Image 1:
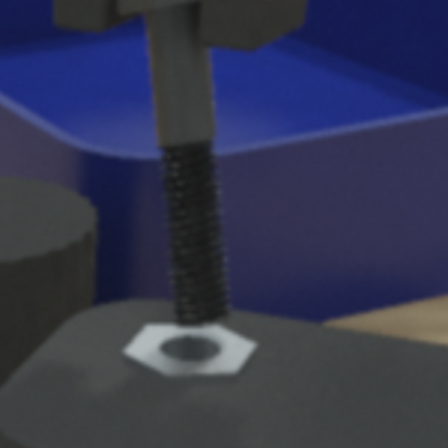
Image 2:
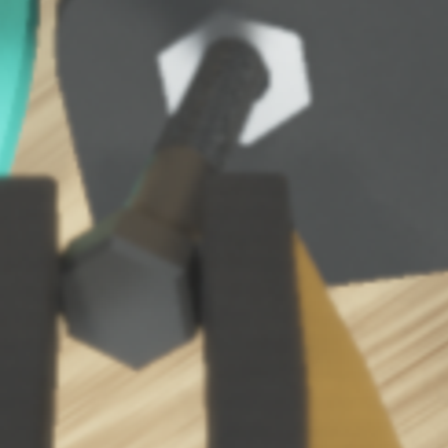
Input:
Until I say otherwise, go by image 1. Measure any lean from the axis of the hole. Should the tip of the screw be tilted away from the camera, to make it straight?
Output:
Yes

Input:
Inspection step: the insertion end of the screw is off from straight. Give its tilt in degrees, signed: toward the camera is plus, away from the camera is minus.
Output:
13°

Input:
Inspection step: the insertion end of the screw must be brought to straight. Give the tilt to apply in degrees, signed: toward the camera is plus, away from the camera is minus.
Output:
-13°

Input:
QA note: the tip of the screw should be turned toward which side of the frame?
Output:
Left

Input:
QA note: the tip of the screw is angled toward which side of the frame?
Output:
Right

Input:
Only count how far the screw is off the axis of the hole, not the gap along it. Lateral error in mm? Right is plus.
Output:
1.0 mm

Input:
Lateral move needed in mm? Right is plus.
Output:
-1.0 mm

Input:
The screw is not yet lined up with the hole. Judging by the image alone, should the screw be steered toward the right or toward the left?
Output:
Toward the left

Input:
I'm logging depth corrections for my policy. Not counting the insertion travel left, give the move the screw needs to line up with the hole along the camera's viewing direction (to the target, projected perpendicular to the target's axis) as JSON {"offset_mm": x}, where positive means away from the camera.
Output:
{"offset_mm": -2.4}
